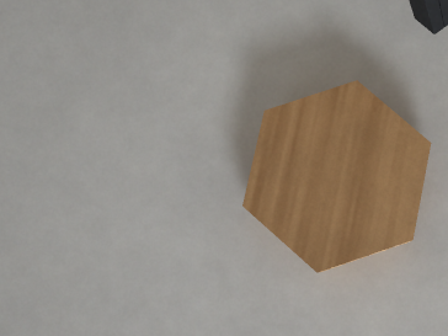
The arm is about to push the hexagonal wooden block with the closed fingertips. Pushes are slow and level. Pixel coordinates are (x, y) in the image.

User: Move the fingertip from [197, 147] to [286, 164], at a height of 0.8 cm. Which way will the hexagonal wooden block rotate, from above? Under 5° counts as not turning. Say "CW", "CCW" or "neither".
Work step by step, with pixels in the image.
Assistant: In the image, it goes mostly right.
The center of mass is at [338, 177].
The push's line passes through the center of mass.
Pushing right, through the center of mass, slides it with almost no turn.
Answer: neither
